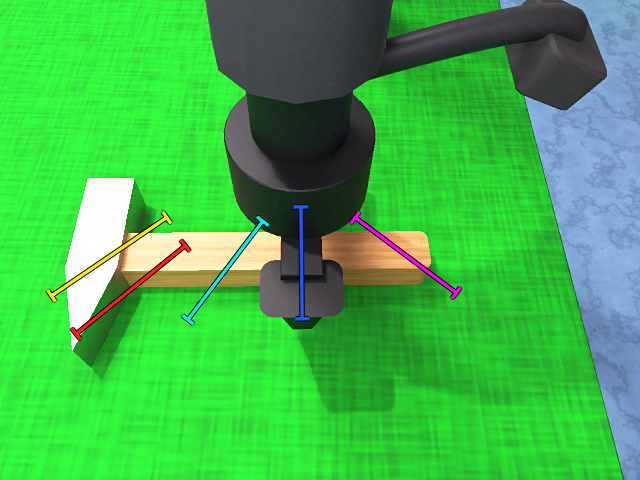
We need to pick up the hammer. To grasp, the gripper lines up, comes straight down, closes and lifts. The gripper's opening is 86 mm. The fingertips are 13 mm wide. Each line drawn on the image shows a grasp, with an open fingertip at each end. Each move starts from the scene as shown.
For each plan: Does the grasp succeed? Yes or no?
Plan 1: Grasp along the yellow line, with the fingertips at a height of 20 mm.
No
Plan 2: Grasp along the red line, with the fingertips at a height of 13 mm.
No
